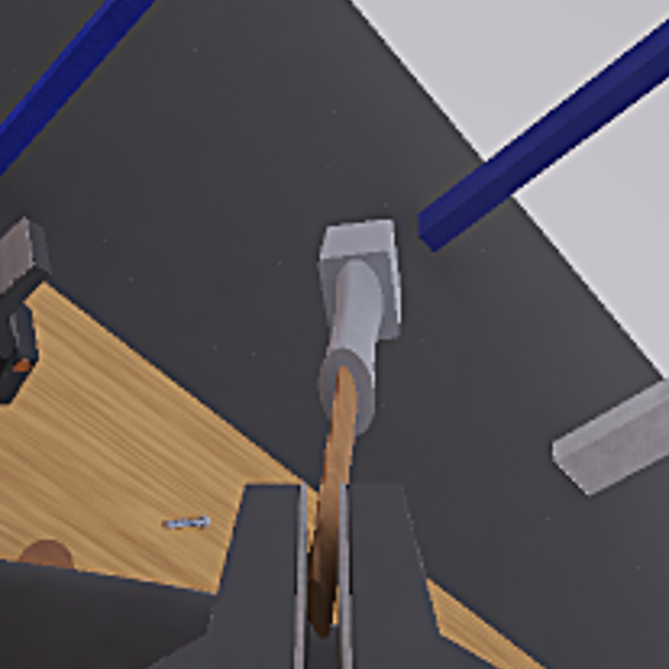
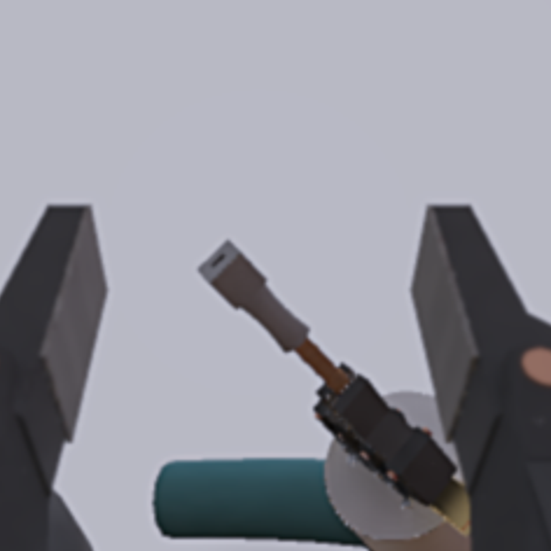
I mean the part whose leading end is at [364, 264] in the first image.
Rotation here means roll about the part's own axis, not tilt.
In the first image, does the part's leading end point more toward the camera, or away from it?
away
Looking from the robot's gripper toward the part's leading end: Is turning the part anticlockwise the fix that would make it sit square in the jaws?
no
